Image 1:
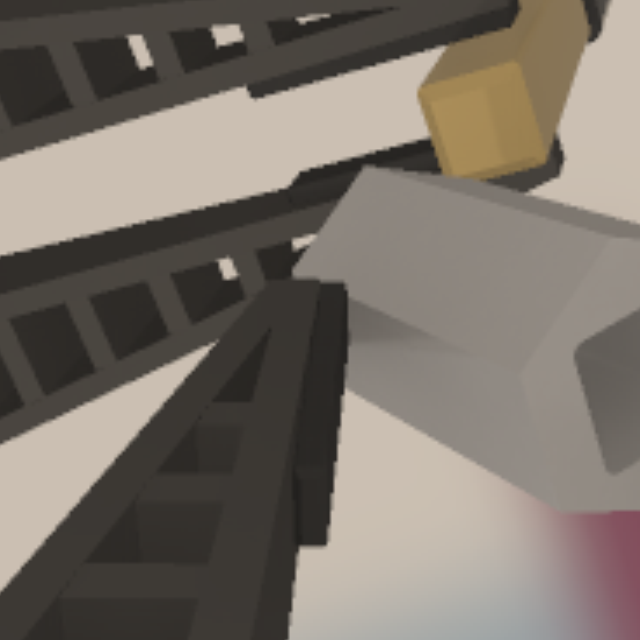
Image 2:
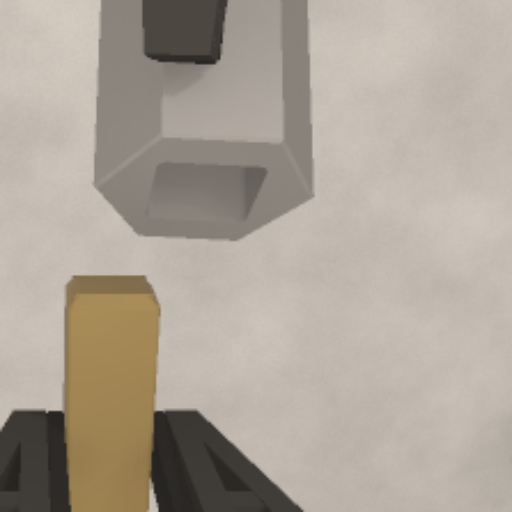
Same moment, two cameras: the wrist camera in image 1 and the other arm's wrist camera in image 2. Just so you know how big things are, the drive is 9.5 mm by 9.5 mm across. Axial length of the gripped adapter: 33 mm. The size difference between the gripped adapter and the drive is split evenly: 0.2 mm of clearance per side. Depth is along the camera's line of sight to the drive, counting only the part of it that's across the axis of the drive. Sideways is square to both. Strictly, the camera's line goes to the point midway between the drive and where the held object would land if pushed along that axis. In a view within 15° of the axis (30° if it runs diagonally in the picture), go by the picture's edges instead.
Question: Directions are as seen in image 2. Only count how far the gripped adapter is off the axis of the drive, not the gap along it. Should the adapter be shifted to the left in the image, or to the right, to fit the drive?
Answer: It should be shifted to the left.
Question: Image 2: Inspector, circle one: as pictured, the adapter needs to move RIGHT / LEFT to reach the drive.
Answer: Left
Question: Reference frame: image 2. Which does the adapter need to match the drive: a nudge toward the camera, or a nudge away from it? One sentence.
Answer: It needs a nudge away from the camera.
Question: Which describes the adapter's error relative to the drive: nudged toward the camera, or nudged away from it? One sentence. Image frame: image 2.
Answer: It's nudged toward the camera.
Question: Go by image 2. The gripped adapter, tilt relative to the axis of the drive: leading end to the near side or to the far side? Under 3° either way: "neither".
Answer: near side
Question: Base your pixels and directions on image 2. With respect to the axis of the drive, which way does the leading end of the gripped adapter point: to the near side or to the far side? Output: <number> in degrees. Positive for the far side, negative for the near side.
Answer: -42
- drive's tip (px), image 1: (479, 130)
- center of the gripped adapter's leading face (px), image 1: (401, 278)
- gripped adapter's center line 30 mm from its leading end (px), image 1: (619, 367)
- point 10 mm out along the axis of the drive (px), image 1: (461, 168)
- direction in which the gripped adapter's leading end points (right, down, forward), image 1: [-0.51, -0.25, 0.82]
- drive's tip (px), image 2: (111, 284)
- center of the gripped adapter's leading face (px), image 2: (203, 193)
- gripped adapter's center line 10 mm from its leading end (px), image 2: (203, 101)
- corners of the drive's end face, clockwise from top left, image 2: (72, 274), (145, 274), (153, 295), (75, 295)
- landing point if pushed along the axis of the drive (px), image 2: (195, 306)
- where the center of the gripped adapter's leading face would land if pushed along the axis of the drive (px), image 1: (425, 230)
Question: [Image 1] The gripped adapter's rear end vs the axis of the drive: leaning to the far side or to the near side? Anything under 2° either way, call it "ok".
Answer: near side
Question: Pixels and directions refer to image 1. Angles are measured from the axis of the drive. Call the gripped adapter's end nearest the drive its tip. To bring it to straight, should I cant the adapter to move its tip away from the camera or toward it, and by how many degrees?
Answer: Tip toward the camera, 29°
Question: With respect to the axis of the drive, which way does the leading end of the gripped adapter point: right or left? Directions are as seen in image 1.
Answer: left
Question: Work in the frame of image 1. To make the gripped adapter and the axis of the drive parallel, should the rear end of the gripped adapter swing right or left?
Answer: left
